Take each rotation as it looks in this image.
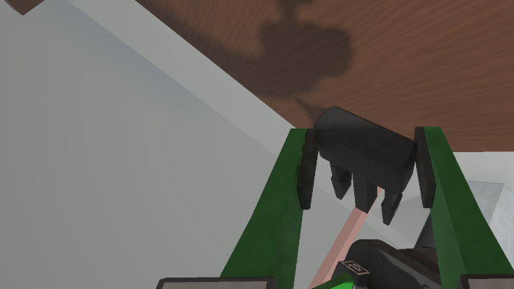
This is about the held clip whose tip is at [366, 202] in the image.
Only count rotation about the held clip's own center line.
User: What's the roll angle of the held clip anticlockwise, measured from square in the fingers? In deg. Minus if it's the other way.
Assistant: -30

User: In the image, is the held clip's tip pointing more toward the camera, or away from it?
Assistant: away
